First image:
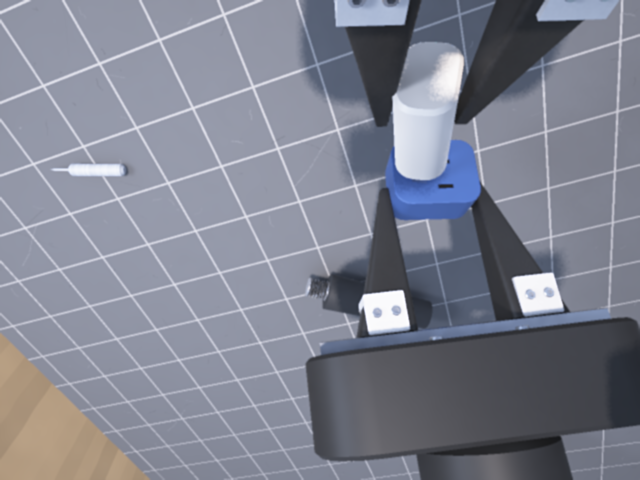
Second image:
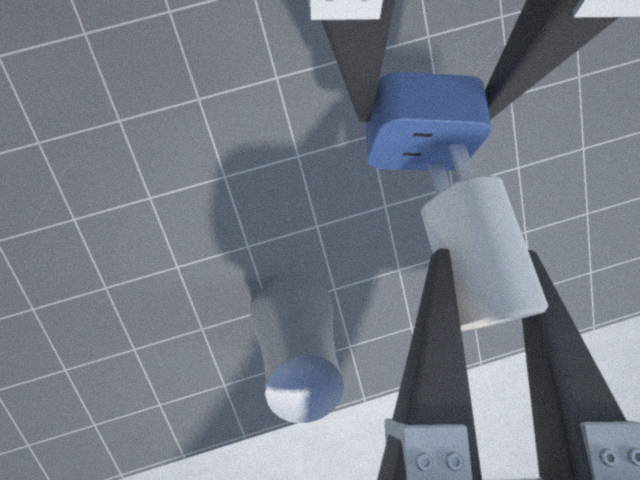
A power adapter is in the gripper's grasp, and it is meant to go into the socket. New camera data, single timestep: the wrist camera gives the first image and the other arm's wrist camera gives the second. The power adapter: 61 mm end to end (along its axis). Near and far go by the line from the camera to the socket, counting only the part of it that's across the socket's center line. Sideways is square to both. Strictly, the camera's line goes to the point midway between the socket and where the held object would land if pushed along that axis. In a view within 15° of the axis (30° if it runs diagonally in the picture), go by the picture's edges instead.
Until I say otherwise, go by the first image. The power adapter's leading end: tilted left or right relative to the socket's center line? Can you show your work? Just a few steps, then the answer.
Leading end at [421, 169]
50 mm back along its center line: [426, 97]
If it were straight, that would be at [453, 95]
The difference has a component of 23.6 px left
At about 2.9 px/mm, that's 23.6 / 2.9 = 8.1 mm
Its back end leans asin(8.1 / 50) = 9° that way, so its leading end points right
Answer: Right
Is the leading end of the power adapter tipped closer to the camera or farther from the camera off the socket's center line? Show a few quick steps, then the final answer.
If it were straight, the power adapter would be seen about 33° from end-on
It's seen about 29° from end-on
Its back end leans 33 - 29 = 4° closer to the camera, so its leading end points farther from the camera
Answer: Farther
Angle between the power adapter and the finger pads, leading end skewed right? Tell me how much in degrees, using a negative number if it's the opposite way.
+11
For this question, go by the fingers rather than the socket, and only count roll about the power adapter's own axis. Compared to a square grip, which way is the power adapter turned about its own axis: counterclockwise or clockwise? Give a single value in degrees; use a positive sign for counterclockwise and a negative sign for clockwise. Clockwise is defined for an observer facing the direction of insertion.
-15
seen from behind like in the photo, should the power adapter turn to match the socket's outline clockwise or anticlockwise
anticlockwise
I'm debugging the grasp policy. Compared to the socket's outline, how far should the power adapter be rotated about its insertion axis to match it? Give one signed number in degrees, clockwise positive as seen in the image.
-15°
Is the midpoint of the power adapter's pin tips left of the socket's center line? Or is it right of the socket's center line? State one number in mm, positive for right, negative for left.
-10.0
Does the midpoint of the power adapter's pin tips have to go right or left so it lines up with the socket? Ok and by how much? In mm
Right, 10.0 mm
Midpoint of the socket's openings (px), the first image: [444, 173]
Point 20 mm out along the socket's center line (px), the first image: [457, 149]
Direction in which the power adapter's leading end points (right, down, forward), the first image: [0.19, 0.34, 0.92]
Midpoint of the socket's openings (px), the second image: [417, 145]
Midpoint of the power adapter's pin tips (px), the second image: [445, 154]
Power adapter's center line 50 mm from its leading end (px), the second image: [489, 287]
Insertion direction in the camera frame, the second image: [-0.01, -0.94, 0.34]
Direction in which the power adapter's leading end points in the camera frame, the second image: [-0.19, -0.93, 0.31]
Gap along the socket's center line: 2.3 mm
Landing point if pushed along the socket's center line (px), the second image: [444, 148]
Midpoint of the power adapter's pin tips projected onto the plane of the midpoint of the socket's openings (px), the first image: [420, 171]
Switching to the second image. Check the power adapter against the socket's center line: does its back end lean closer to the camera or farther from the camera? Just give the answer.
Farther
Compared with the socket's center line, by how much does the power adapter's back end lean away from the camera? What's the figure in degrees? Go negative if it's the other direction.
+4
